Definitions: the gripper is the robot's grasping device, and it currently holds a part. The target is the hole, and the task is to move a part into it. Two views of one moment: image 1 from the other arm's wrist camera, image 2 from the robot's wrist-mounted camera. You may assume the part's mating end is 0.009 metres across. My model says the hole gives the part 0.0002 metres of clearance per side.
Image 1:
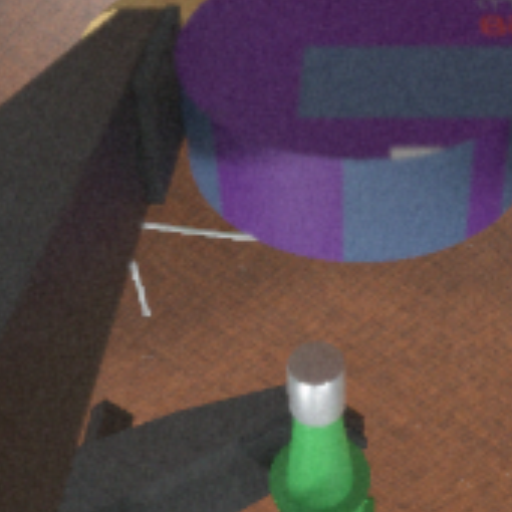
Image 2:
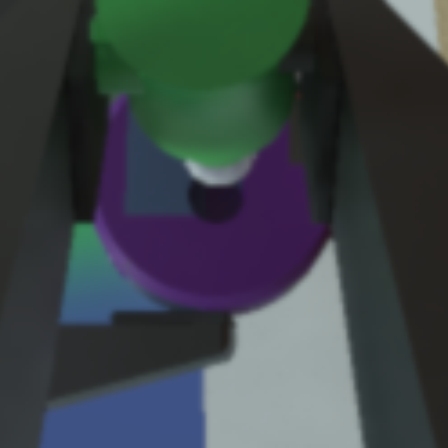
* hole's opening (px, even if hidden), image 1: (334, 144)
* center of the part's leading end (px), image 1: (315, 363)
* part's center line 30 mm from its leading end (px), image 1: (320, 481)
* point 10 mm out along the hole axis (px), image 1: (335, 202)
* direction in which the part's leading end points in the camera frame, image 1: [0.00, -0.84, -0.54]
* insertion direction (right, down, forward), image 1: [0.00, -0.82, -0.57]
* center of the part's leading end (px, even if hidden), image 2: (219, 150)
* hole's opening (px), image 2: (216, 195)
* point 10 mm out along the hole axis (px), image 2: (217, 181)
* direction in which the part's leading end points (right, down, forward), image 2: [0.02, 0.33, 0.94]
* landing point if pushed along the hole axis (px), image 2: (215, 216)
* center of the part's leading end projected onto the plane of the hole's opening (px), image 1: (306, 145)
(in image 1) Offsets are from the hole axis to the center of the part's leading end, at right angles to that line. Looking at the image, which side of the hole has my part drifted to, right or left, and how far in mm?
Left, 3.5 mm
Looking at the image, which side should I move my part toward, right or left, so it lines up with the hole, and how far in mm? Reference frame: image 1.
Right, 3.5 mm
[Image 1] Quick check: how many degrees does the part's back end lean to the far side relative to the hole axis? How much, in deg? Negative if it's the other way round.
-2.3
